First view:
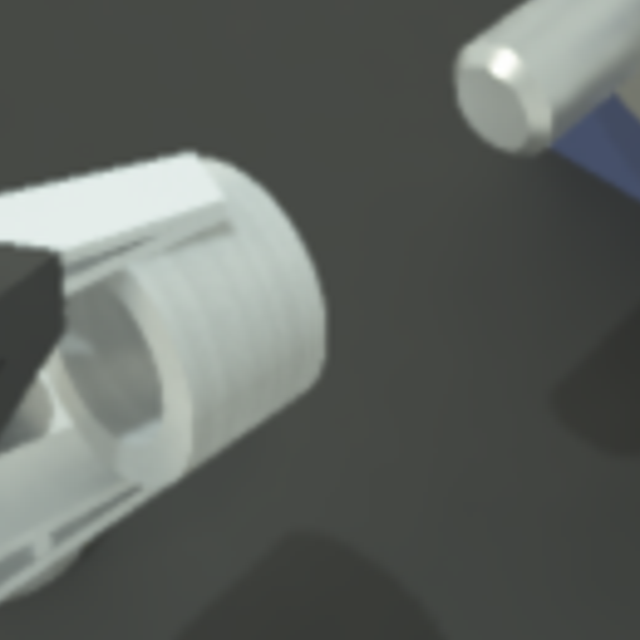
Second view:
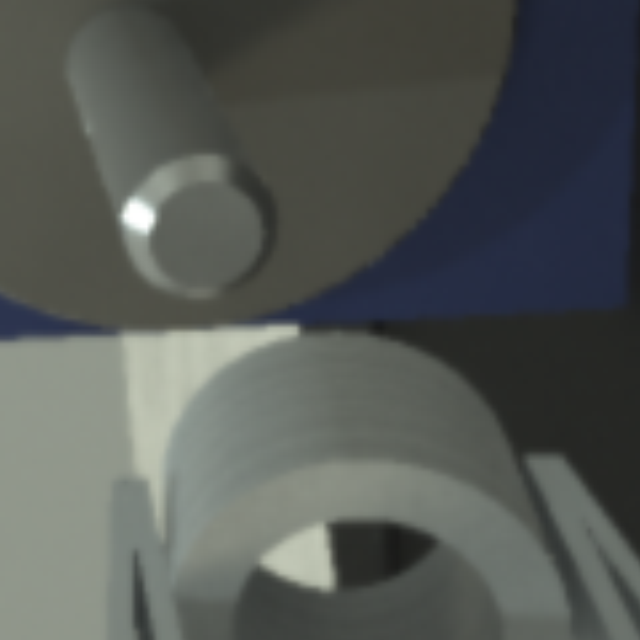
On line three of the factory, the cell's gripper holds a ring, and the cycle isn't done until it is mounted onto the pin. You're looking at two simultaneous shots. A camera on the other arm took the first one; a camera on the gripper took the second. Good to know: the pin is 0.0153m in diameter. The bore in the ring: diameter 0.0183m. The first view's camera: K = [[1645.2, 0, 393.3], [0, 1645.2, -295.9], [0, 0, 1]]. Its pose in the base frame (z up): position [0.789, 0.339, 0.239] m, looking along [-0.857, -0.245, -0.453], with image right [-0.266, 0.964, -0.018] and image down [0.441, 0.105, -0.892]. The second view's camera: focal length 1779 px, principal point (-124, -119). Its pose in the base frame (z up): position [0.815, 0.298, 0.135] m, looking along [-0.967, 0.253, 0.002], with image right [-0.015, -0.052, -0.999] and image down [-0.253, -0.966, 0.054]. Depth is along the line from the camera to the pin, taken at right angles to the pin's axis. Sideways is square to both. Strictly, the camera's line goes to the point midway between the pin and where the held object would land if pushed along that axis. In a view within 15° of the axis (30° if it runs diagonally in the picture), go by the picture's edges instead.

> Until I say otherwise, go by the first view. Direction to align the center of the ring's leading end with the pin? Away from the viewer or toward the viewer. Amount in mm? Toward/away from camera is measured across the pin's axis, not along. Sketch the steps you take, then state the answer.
The first view: leading end at (240, 277), pin at (492, 107)
The second view: leading end at (335, 487), pin at (205, 235)
Let g be the gap along the axis, d the offset away from the first view's camera, and s the offset downward in the first view
s ≈ -2.1 mm
In the first view it looks 33.0 mm out along the axis: 0.81 g + 0.58 d = 33.0
In the second view it looks 1.1 mm across the axis (right is positive): 0.52 d + 0.86 s = 1.1
Solving: g = 36.7 mm, d = 5.6 mm
Final answer: 5.6 mm toward

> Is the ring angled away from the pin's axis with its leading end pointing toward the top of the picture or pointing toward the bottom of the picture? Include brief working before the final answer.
Leading end at (240, 277)
10 mm back along its center line: (169, 320)
If it were straight, that would be at (170, 331)
The difference has a component of 9.0 px toward the top of the picture
At about 9.75 px/mm, that's 9.0 / 9.75 = 0.9 mm
Its rear end leans asin(0.9 / 10) = 5° that way, so its leading end points toward the bottom of the picture
Final answer: down

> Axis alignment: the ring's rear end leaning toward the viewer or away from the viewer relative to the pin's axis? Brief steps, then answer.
If it were straight, the ring would be seen about 64° from end-on
It's seen about 58° from end-on
Its rear end leans 64 - 58 = 6° toward the viewer, so its leading end points away from the viewer
Final answer: toward
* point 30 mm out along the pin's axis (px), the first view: (315, 245)
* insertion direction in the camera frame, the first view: [0.68, -0.34, 0.65]
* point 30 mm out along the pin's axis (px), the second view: (275, 389)
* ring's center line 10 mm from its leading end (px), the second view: (351, 564)
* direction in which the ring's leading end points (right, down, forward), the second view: [0.13, -0.24, 0.96]
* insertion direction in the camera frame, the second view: [-0.01, -0.22, 0.97]
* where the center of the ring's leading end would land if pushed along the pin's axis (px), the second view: (238, 281)
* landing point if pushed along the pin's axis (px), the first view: (460, 109)
